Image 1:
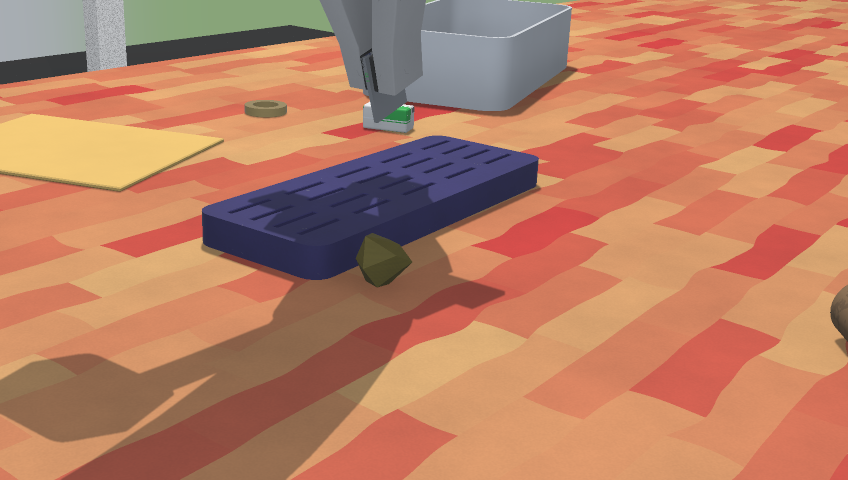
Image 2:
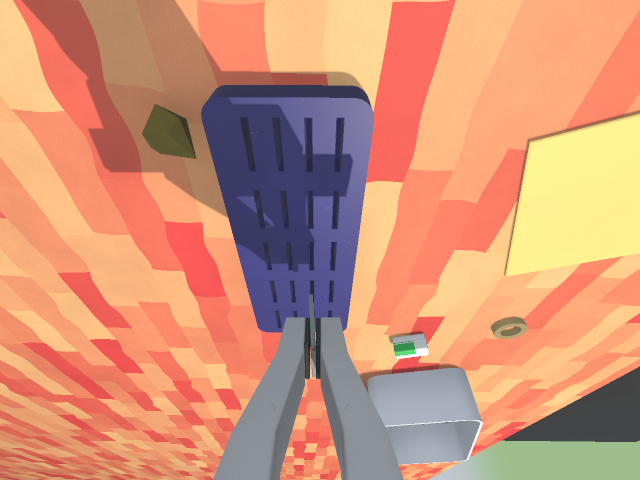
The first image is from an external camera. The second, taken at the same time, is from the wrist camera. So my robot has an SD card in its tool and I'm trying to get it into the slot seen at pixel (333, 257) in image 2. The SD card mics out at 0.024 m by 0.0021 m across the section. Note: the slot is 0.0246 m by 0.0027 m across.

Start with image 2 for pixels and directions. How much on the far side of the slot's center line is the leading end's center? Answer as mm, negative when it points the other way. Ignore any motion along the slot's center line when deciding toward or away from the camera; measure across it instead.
12
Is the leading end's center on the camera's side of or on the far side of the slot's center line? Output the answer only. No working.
Far side
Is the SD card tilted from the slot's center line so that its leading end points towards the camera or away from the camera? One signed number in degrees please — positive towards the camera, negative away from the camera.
-15
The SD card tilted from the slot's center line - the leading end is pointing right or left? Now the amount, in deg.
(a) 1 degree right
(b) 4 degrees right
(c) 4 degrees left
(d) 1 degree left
c
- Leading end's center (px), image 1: (391, 112)
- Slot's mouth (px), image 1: (353, 171)
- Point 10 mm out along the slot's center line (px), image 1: (353, 151)
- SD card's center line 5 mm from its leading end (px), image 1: (389, 102)
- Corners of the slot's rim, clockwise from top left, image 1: (334, 176), (367, 166), (371, 167), (339, 177)
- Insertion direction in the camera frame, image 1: [-0.04, 0.94, 0.35]
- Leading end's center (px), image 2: (311, 311)
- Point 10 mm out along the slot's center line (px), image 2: (333, 270)
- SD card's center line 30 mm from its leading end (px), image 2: (313, 356)
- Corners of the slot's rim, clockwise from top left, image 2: (331, 242), (336, 242), (334, 270), (330, 270)
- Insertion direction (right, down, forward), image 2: [0.00, -0.70, 0.71]
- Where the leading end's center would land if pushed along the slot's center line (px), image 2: (312, 270)
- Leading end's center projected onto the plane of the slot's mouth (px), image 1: (389, 171)
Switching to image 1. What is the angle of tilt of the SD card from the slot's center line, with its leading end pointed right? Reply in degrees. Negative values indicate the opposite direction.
12
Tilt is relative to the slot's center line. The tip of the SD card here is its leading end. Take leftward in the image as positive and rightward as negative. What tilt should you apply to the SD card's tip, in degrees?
12°
